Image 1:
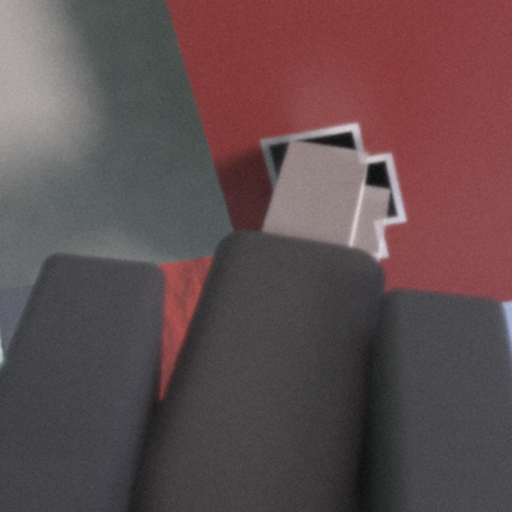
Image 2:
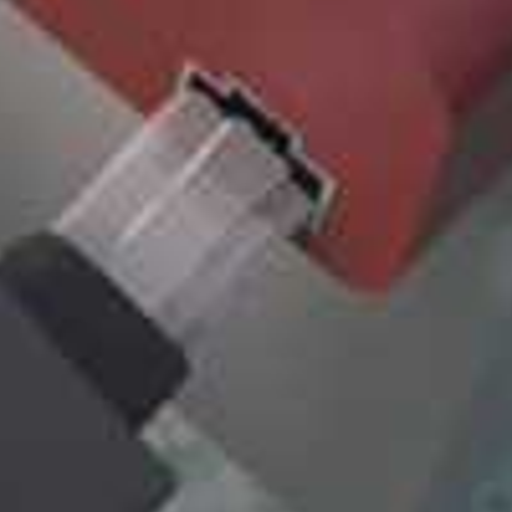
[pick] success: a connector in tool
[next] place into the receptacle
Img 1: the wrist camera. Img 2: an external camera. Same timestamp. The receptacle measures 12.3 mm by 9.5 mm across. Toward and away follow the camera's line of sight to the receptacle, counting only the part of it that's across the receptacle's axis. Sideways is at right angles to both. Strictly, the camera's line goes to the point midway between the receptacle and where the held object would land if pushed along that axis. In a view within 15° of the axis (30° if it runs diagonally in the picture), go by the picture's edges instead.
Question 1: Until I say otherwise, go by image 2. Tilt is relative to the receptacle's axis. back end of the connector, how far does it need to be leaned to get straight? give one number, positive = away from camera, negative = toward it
-5.4°

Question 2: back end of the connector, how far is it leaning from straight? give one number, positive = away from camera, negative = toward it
+5.4°

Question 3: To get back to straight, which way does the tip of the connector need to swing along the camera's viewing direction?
Away from the camera

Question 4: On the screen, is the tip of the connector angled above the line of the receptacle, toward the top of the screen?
Yes
